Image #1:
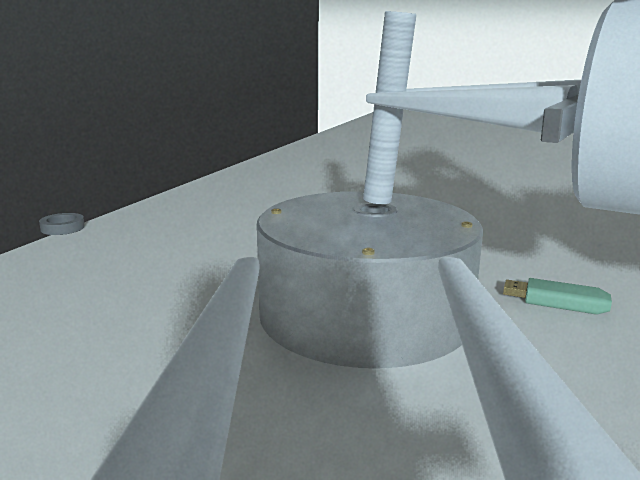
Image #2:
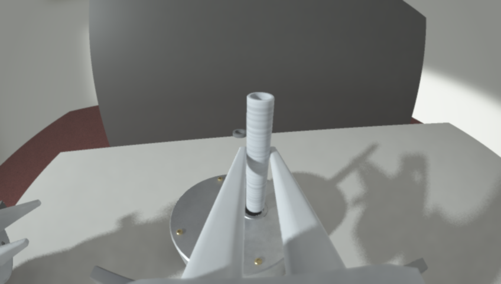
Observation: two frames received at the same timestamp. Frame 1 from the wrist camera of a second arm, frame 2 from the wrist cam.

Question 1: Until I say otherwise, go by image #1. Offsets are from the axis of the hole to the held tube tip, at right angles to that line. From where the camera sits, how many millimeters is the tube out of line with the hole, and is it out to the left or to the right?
1.0 mm, to the right
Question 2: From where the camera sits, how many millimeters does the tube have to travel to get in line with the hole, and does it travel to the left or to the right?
1.0 mm, to the left
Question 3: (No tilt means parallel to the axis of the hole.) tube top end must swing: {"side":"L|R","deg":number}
{"side":"L","deg":5}
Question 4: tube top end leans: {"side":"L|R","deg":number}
{"side":"R","deg":5}
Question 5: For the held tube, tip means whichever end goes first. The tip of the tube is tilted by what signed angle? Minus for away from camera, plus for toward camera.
-2°
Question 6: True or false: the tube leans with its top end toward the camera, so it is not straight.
True
